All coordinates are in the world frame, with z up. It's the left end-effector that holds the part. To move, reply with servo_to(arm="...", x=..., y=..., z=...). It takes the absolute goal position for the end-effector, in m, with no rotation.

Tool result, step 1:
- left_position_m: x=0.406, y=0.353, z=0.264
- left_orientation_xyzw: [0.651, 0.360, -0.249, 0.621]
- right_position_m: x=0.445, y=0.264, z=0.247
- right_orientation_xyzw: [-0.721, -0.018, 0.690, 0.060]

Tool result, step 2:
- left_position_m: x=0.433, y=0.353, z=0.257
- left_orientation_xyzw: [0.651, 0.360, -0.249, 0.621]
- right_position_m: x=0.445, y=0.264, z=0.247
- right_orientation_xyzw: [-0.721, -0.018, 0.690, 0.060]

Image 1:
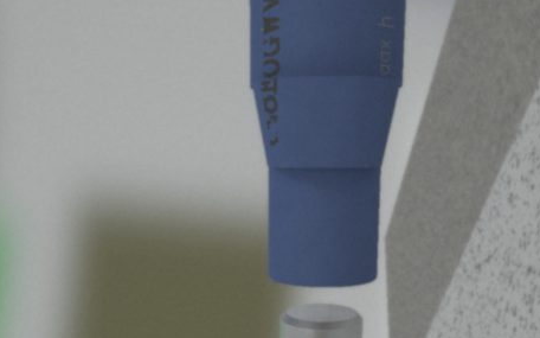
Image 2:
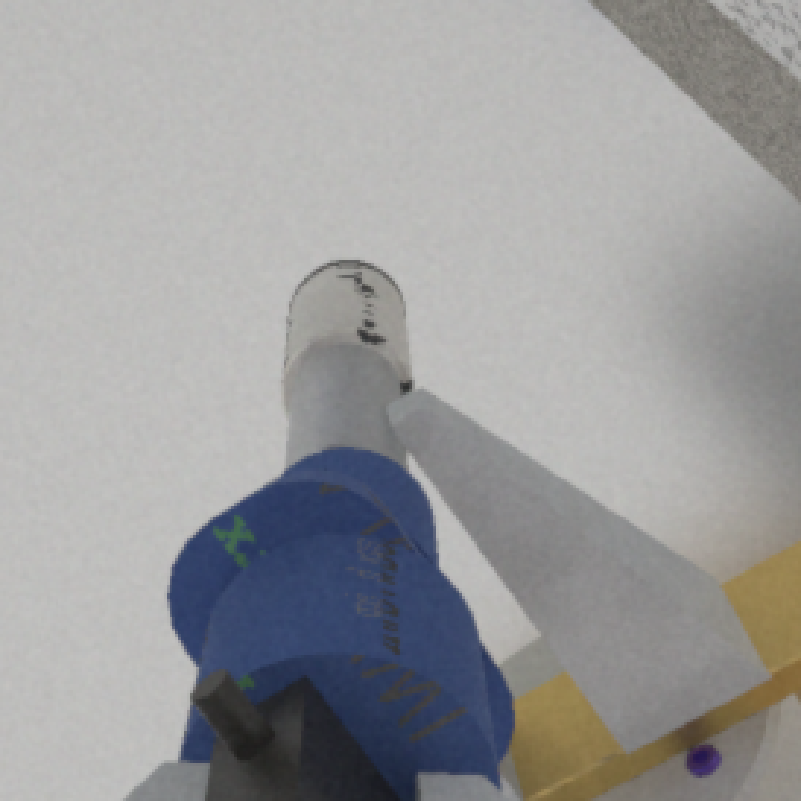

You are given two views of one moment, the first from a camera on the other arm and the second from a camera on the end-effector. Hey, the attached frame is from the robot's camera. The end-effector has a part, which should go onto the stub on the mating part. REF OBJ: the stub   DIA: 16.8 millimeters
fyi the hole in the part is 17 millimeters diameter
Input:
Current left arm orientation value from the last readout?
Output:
[0.651, 0.360, -0.249, 0.621]

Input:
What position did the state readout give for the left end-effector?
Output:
x=0.433, y=0.353, z=0.257

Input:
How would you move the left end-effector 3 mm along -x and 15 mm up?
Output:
servo_to(arm="left", x=0.430, y=0.353, z=0.272)
